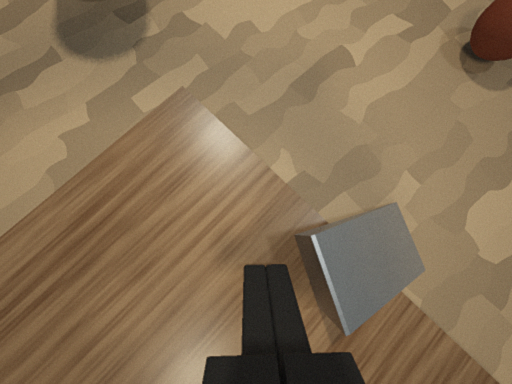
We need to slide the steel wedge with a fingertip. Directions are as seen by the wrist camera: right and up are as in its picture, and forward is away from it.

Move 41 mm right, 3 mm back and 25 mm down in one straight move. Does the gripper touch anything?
Yes
